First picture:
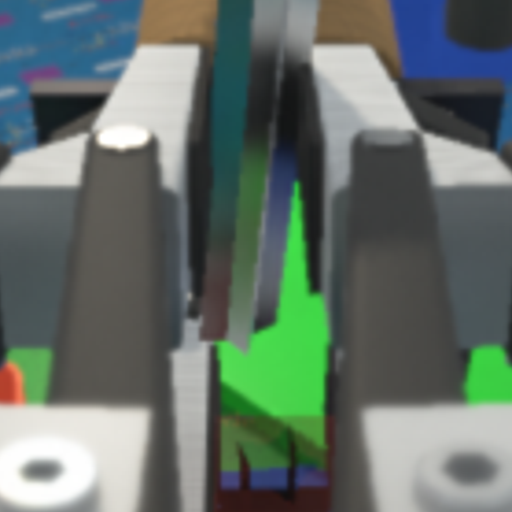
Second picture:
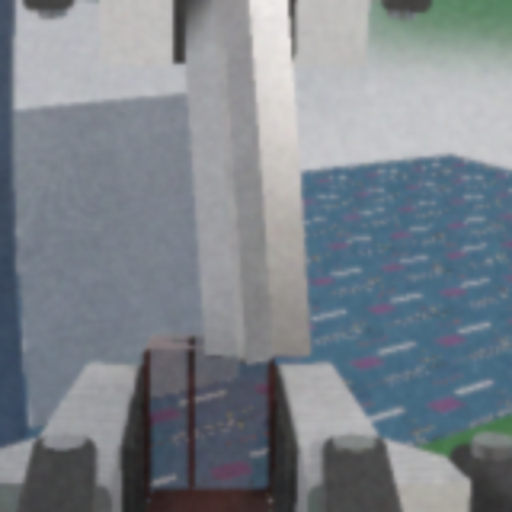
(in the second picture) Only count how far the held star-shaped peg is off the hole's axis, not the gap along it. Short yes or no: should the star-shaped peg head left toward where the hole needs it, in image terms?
Yes
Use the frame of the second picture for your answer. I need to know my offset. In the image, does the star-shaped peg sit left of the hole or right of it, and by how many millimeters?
Right of it, 6.6 mm
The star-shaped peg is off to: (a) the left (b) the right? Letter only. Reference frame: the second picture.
b
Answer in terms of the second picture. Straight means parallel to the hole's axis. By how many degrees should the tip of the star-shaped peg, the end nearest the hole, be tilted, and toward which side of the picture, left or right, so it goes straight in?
3.9° to the left
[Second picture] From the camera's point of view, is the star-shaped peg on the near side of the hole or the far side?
The near side.
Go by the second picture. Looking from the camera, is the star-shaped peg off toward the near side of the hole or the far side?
Near side
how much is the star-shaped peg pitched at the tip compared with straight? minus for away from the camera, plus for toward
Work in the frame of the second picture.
-2.0°
